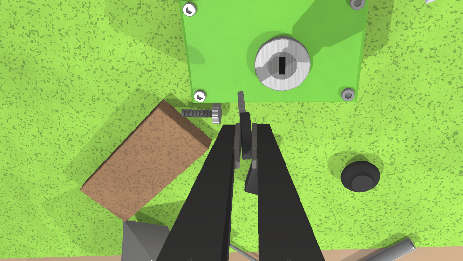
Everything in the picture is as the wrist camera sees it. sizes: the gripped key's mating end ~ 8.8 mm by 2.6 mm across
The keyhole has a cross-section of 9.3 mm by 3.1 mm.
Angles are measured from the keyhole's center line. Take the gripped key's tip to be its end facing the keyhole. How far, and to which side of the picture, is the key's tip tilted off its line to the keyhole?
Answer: 9° to the left
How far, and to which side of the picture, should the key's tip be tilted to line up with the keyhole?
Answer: 9° to the right
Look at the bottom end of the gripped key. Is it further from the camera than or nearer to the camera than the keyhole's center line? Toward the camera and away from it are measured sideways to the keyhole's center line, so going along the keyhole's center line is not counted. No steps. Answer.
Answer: Further
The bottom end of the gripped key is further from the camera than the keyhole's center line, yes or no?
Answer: Yes
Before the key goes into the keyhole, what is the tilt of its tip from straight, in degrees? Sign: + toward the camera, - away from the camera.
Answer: -4°
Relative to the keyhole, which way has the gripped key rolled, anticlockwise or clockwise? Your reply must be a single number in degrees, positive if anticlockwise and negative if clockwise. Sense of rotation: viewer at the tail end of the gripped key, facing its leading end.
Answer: -1
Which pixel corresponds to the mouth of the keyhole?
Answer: x=282, y=65
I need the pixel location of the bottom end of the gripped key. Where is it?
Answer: x=240, y=96
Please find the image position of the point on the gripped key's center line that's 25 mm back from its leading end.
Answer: x=243, y=118
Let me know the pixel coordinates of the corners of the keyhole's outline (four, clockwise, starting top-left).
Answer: x=278, y=57, x=285, y=56, x=285, y=74, x=278, y=74
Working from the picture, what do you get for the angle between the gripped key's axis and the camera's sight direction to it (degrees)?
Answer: 23
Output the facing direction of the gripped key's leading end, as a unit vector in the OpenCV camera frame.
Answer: [-0.03, -0.47, 0.88]
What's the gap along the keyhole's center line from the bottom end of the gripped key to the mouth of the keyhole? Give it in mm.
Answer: 12.1 mm
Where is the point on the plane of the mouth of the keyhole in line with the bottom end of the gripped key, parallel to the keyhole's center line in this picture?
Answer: x=242, y=86
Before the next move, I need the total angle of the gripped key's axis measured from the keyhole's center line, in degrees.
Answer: 9
